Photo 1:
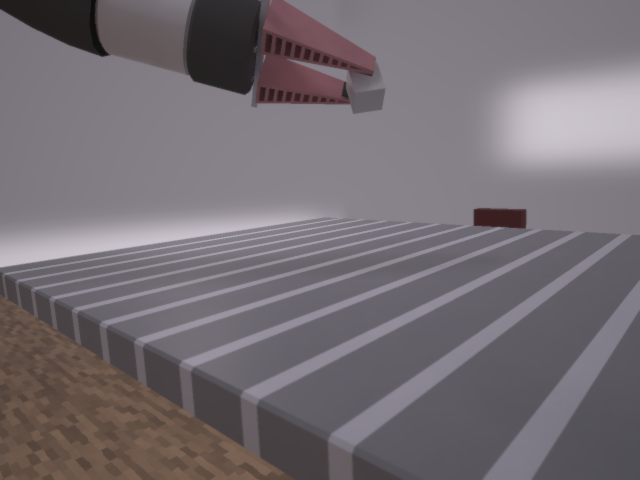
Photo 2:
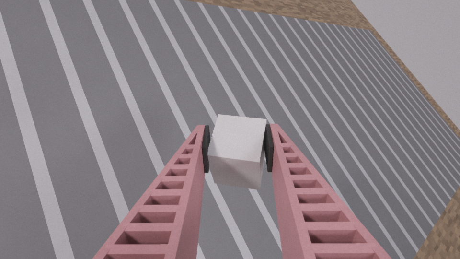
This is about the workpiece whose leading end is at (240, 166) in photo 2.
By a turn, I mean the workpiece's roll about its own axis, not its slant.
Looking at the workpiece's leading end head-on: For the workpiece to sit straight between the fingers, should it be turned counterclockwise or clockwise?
Clockwise
